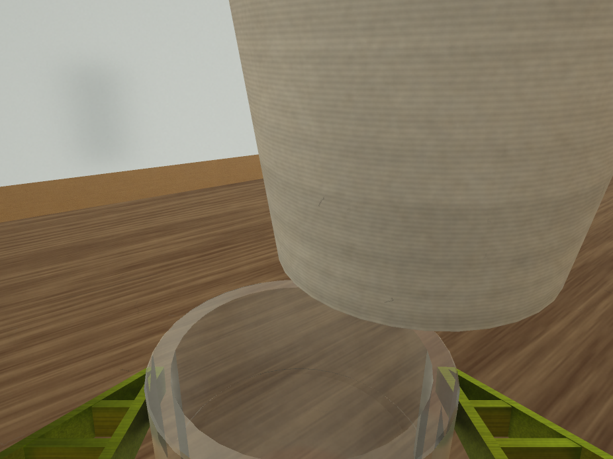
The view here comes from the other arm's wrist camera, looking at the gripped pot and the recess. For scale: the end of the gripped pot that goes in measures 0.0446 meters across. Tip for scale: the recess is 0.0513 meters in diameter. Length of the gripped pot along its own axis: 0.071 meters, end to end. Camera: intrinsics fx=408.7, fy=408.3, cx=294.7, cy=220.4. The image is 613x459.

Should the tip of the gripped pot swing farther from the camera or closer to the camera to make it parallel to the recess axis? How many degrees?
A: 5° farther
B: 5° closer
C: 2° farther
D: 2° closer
B

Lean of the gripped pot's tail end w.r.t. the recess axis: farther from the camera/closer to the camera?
closer

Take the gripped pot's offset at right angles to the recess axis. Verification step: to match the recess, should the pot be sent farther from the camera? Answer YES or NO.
YES

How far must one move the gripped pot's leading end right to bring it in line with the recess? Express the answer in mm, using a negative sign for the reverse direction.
-18.7

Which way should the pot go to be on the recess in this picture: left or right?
left

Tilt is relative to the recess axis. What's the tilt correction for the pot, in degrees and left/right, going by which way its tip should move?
2° left

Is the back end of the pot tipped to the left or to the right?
left
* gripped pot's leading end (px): [409, 243]
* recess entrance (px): [301, 350]
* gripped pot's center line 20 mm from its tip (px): [420, 124]
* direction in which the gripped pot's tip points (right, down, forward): [0.04, 0.91, 0.42]
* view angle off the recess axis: 52°
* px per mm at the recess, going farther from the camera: 3.2
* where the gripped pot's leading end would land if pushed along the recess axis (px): [396, 369]
